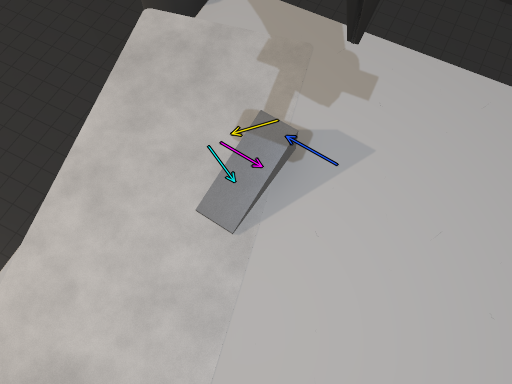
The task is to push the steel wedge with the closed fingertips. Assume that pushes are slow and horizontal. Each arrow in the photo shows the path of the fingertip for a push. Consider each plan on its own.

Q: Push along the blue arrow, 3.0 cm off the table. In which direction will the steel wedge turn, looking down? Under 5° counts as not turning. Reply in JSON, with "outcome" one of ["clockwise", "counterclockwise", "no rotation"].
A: {"outcome": "counterclockwise"}

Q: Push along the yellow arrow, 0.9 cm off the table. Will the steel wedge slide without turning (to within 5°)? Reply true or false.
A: false

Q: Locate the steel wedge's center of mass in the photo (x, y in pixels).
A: [256, 161]
